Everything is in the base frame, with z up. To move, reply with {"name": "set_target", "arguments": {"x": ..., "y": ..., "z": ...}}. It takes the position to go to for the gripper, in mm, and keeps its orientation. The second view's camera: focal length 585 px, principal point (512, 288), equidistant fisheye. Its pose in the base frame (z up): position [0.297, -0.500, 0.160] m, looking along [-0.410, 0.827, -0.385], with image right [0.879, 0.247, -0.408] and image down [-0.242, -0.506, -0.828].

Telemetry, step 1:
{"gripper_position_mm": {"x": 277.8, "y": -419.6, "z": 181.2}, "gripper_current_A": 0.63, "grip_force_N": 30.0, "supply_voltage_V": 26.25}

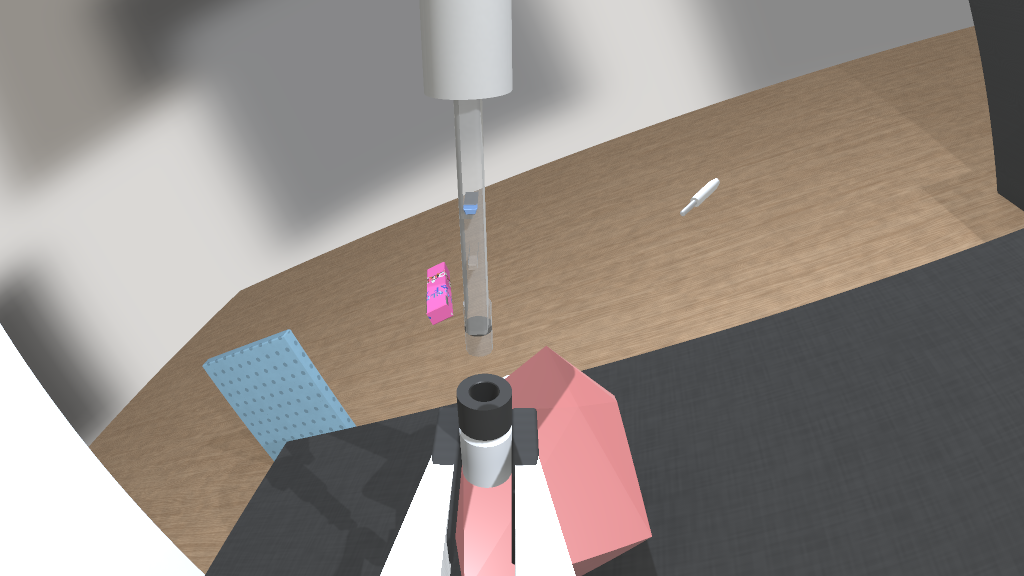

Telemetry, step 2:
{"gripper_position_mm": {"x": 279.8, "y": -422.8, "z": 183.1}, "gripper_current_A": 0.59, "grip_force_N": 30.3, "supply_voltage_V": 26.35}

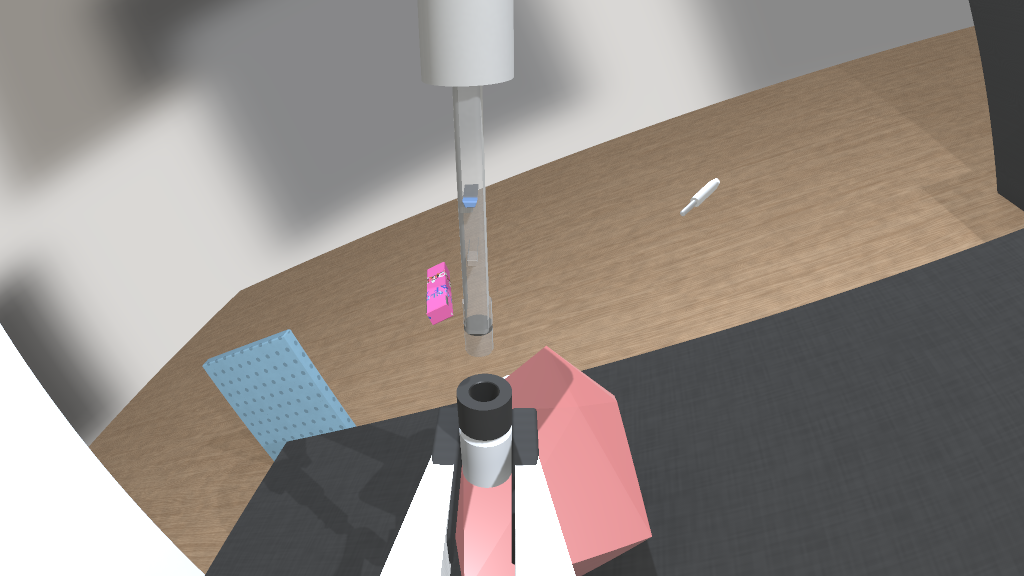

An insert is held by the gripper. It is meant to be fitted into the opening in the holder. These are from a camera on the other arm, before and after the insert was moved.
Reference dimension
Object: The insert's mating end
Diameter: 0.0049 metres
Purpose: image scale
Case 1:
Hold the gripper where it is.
{"name": "set_target", "arguments": {"x": 279.8, "y": -422.8, "z": 183.1}}
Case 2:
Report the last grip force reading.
30.3 N
